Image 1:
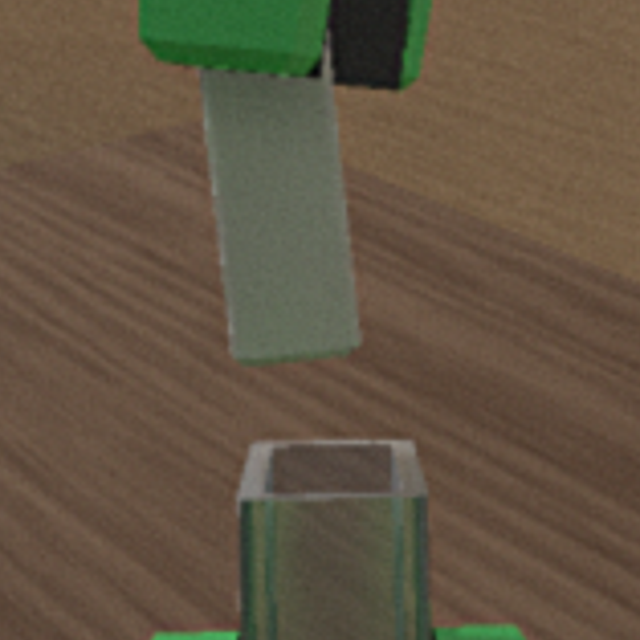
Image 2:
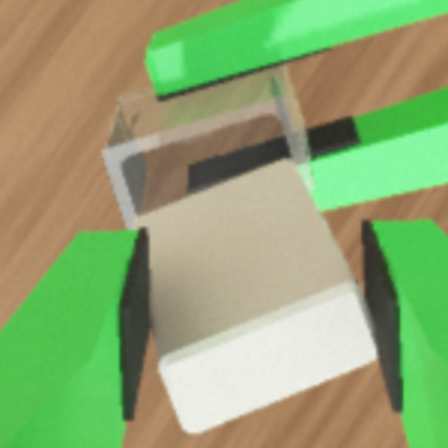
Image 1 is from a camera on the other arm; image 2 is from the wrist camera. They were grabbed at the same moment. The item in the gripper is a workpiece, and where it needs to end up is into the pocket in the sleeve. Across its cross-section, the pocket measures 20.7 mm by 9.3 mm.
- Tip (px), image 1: (293, 329)
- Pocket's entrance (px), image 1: (332, 466)
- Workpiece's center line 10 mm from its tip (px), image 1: (278, 192)
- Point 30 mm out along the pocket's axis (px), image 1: (322, 50)
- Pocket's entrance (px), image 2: (208, 169)
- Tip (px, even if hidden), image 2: (222, 217)
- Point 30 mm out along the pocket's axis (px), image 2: (203, 276)
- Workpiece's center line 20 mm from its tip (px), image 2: (252, 302)
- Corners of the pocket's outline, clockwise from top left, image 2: (117, 159), (277, 111), (299, 180), (140, 227)
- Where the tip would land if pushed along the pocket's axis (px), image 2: (223, 185)
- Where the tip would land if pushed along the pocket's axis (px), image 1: (296, 470)
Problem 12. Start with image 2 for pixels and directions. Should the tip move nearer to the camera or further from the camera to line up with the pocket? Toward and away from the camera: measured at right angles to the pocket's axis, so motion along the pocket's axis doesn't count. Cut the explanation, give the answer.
Nearer
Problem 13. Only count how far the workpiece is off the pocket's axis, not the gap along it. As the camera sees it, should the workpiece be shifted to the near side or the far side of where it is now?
the near side
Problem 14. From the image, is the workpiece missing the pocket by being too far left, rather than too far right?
No
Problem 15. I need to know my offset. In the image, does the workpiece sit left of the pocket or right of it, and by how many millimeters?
Right of it, 1.9 mm
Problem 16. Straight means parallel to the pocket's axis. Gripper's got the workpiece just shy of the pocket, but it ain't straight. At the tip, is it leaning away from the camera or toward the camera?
Toward
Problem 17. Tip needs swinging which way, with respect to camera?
Away from the camera.
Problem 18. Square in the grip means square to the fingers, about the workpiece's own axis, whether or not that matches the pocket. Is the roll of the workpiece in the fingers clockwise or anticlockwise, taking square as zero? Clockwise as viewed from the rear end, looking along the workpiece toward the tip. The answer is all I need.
Anticlockwise
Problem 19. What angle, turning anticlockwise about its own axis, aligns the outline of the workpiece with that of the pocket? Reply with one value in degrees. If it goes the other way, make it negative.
-2
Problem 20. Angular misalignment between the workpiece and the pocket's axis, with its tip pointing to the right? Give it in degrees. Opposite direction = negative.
-9
